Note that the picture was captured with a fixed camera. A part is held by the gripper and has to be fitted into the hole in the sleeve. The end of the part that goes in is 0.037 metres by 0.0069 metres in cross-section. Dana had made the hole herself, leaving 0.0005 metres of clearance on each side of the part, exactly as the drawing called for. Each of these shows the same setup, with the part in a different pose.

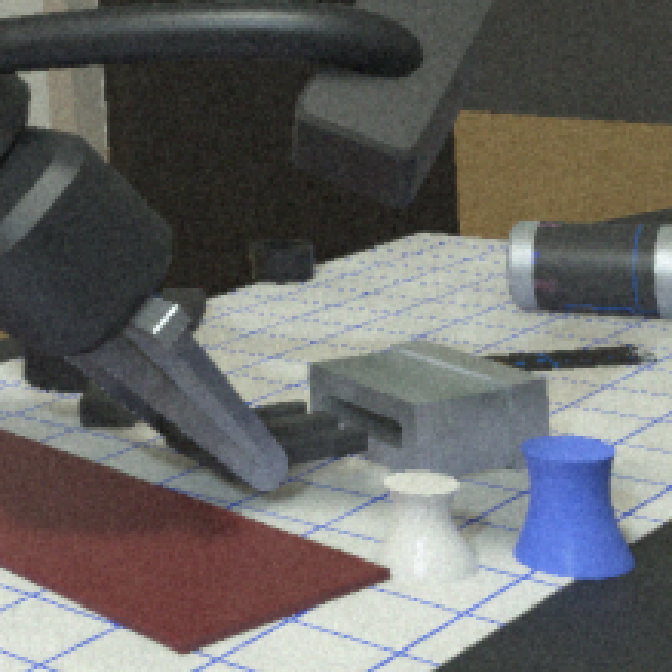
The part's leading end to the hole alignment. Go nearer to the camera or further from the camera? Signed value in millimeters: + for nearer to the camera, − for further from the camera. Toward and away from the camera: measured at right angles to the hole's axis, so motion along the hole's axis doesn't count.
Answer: 0.0

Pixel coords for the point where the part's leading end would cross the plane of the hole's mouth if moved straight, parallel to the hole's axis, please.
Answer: (360, 419)

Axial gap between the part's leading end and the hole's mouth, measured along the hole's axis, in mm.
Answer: 9.3 mm

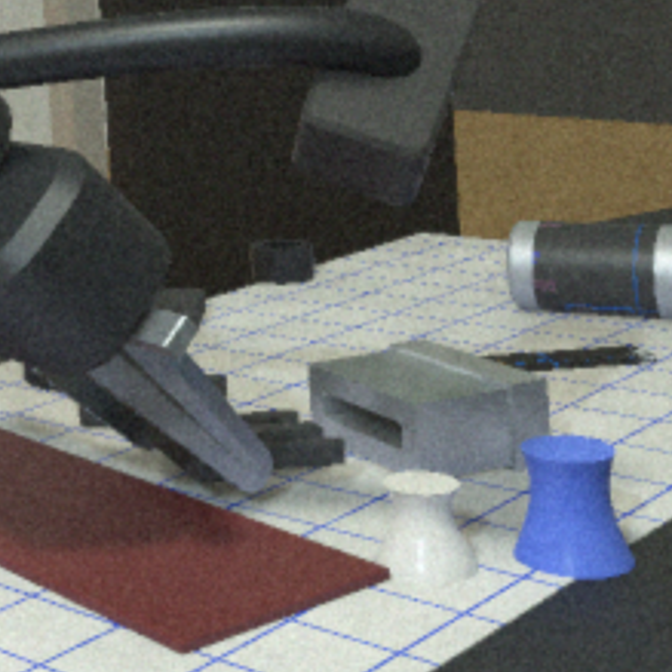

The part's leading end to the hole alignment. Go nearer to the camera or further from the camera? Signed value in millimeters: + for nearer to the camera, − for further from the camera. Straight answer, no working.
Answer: -1.8

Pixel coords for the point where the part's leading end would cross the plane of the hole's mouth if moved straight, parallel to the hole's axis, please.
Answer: (366, 427)

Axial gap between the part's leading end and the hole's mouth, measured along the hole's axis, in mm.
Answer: 15.9 mm

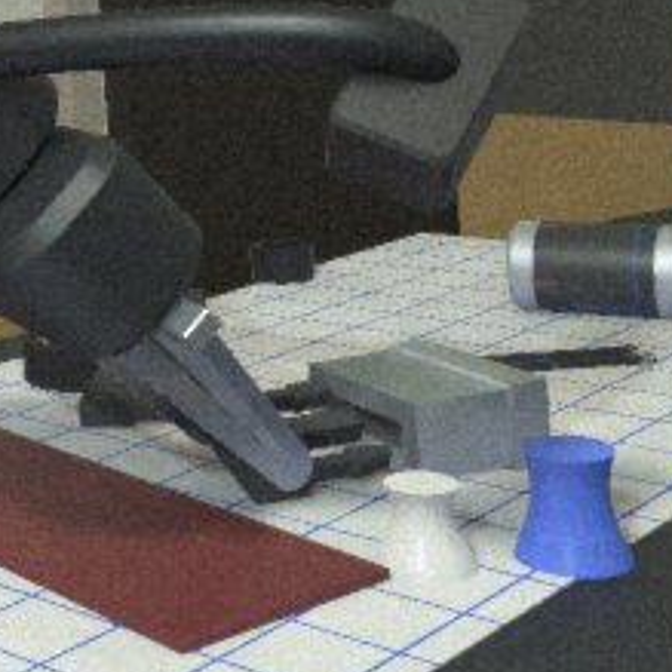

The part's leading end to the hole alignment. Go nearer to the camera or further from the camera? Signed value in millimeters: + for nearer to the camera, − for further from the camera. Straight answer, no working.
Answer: -2.1

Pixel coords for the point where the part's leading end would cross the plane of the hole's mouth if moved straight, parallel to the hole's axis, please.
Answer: (365, 422)

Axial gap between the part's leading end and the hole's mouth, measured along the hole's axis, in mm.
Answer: 3.0 mm

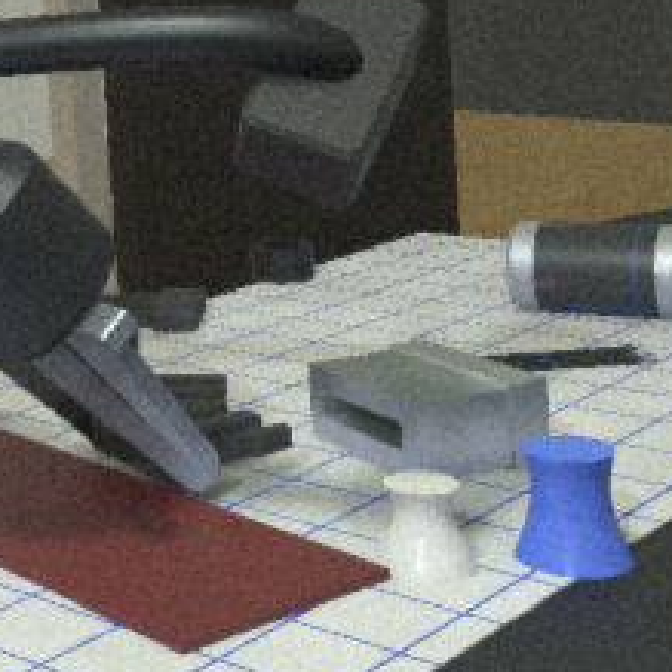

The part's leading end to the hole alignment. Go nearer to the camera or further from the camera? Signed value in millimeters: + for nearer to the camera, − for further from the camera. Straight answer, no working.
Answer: 13.0

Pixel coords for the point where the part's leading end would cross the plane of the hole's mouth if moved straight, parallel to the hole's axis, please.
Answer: (333, 409)

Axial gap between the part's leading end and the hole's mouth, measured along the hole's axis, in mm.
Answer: 26.4 mm

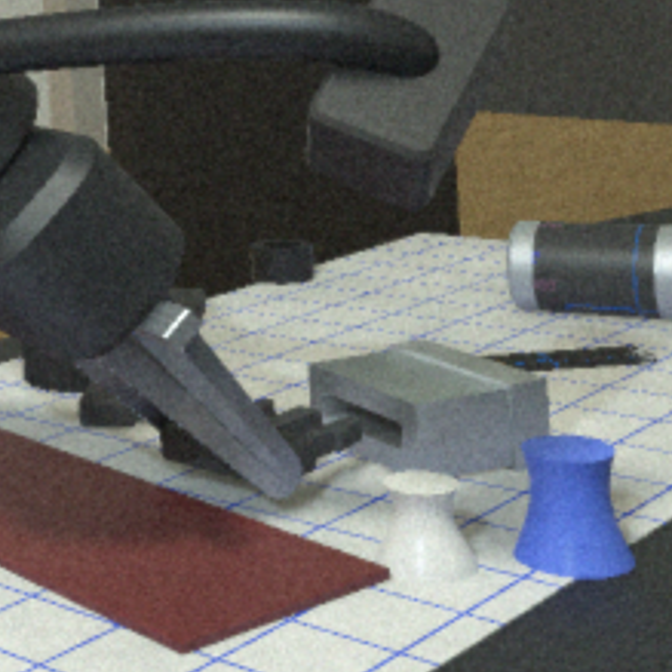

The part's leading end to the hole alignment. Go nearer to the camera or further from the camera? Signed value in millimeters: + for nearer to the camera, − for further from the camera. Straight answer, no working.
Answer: 5.9

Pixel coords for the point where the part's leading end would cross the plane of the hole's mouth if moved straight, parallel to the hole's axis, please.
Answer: (347, 412)

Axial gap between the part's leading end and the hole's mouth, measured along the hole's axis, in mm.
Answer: 11.9 mm
